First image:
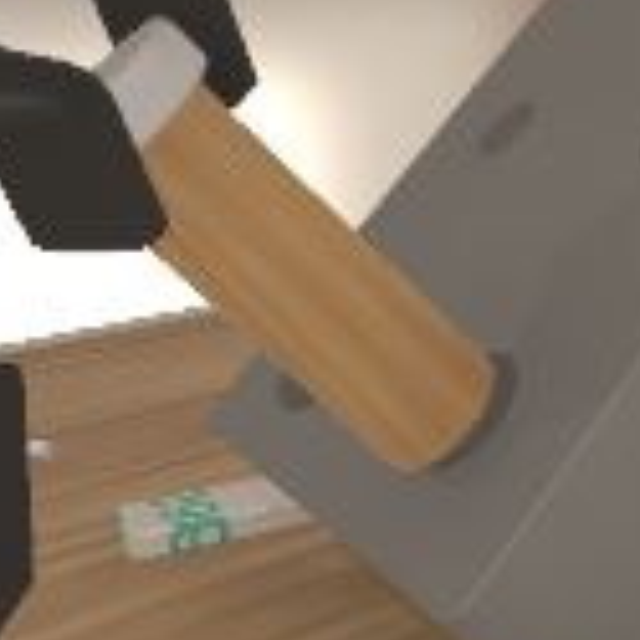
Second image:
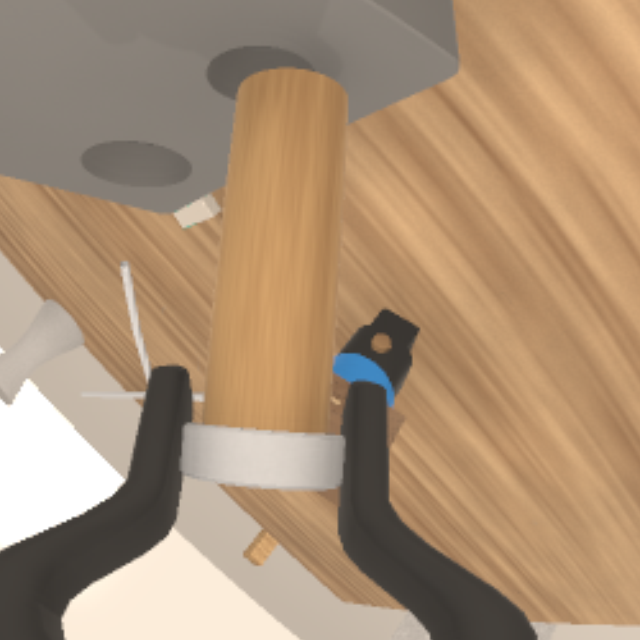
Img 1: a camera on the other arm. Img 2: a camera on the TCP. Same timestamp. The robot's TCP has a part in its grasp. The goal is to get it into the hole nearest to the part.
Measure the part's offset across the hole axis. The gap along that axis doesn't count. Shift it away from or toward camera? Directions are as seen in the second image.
Away
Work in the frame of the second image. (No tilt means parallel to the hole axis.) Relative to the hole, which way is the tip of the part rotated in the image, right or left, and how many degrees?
Right, 2.2 degrees
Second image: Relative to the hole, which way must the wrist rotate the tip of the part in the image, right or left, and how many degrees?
Left, 2.2 degrees
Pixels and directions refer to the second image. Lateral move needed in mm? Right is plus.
-5.4 mm
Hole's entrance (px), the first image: (464, 410)
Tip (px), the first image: (440, 412)
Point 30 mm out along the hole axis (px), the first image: (303, 267)
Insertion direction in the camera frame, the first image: [0.66, 0.66, 0.37]
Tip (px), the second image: (292, 98)
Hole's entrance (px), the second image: (261, 77)
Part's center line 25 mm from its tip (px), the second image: (280, 244)
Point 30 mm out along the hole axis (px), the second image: (250, 245)
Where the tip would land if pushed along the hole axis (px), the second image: (294, 71)
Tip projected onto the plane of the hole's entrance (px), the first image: (468, 437)
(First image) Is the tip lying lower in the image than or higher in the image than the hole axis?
Lower
